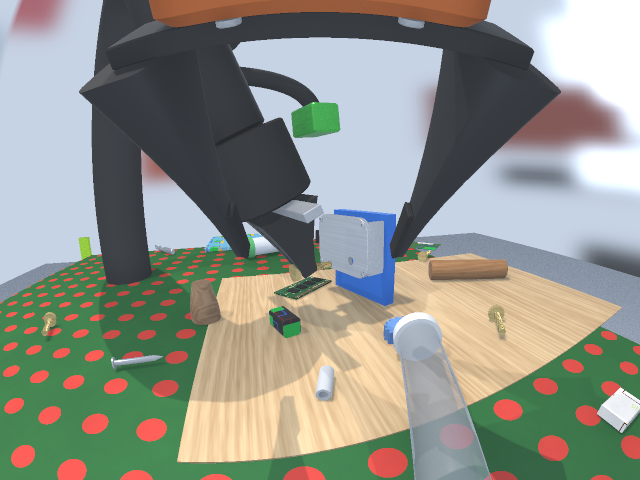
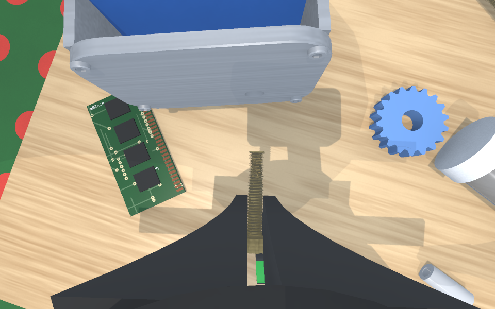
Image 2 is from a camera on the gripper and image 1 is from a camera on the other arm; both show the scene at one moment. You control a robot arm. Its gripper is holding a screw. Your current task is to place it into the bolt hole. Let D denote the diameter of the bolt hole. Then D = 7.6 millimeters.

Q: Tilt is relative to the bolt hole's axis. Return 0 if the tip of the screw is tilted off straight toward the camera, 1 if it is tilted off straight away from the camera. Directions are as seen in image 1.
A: 0

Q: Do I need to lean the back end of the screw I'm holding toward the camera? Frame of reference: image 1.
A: Yes.
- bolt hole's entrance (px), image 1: (350, 260)
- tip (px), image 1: (330, 264)
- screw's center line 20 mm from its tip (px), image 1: (309, 268)
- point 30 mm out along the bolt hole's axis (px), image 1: (323, 266)
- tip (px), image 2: (256, 151)
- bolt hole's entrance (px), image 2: (254, 93)
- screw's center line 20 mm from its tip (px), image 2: (255, 205)
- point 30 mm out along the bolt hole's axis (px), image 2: (258, 171)
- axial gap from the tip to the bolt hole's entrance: 22.4 mm
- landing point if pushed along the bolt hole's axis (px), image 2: (254, 93)
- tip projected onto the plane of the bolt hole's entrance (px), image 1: (350, 259)

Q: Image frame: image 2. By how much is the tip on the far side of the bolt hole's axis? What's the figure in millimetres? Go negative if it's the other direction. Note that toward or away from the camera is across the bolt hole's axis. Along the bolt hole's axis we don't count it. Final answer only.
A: -1.0
